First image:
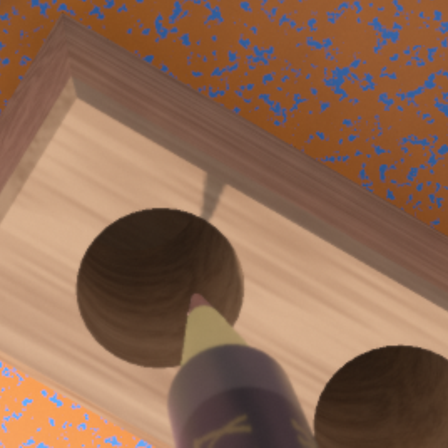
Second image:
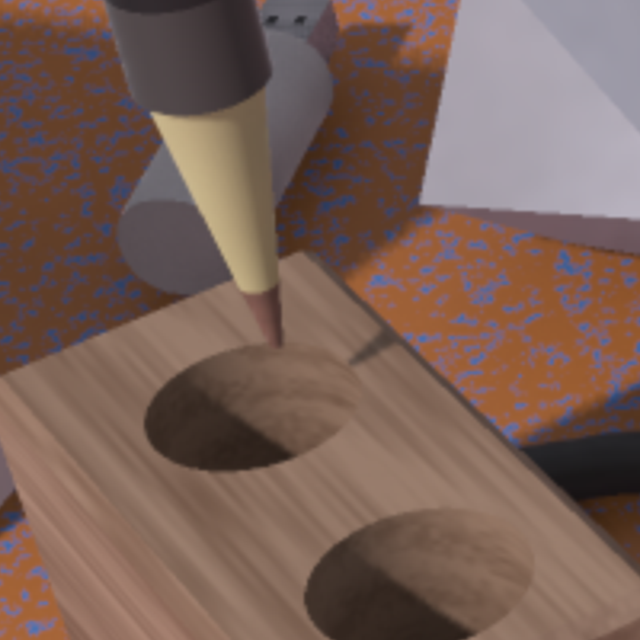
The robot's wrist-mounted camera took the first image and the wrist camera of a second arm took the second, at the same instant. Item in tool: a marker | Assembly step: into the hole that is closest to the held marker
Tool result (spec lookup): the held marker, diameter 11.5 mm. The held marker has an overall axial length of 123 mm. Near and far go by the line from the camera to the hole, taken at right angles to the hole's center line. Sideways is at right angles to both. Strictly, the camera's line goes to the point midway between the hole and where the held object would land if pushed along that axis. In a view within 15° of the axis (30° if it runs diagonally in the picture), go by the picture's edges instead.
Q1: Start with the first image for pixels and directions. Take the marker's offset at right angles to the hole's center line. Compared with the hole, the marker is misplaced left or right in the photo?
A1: Right

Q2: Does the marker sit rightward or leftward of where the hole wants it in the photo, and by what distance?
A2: Rightward, 3.5 mm
